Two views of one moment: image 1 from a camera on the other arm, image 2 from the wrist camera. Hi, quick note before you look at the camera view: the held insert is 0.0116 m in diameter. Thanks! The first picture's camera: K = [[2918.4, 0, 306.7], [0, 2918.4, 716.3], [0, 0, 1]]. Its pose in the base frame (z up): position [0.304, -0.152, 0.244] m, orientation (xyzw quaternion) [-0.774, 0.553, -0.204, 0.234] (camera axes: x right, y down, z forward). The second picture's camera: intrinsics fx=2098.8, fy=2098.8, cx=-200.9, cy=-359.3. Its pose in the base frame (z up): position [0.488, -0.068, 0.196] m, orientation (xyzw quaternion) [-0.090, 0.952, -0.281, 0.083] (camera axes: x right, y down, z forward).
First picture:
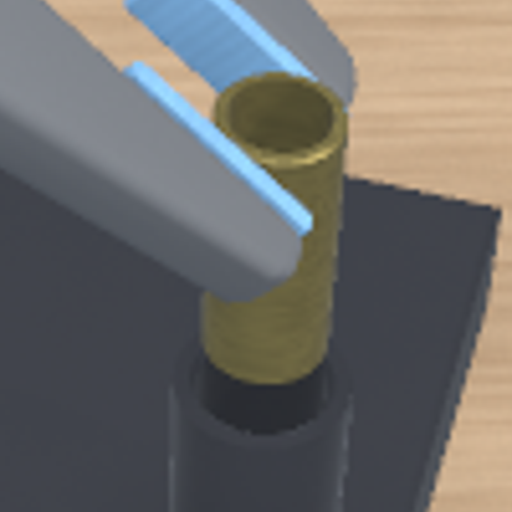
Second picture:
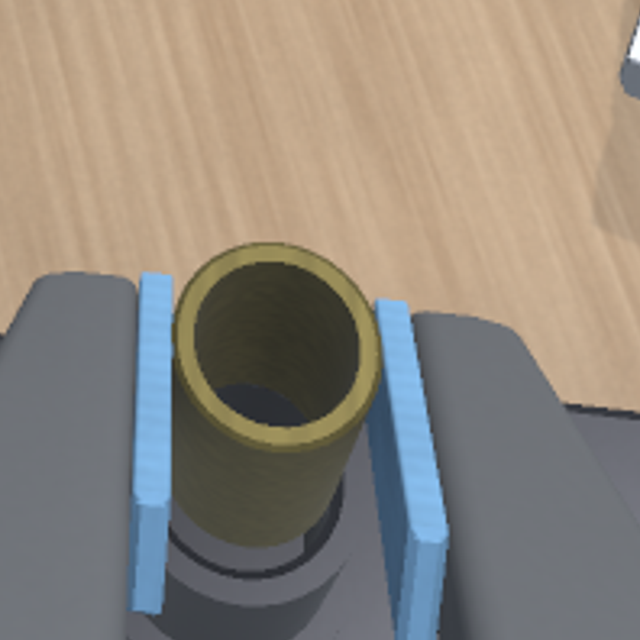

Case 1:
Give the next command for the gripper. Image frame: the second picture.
It's lined up and straight, so push it straight in.
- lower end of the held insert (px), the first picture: (265, 337)
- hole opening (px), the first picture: (262, 380)
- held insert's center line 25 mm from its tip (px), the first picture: (279, 130)
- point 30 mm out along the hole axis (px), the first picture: (278, 139)
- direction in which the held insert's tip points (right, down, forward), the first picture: [-0.06, 0.59, 0.80]
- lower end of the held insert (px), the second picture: (248, 454)
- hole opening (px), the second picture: (242, 472)
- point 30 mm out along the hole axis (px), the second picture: (278, 354)
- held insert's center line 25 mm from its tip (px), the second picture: (274, 350)
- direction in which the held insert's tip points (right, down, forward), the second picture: [0.12, 0.55, 0.82]
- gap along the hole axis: 5.8 mm
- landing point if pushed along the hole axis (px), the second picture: (242, 473)
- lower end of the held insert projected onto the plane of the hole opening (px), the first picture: (262, 380)
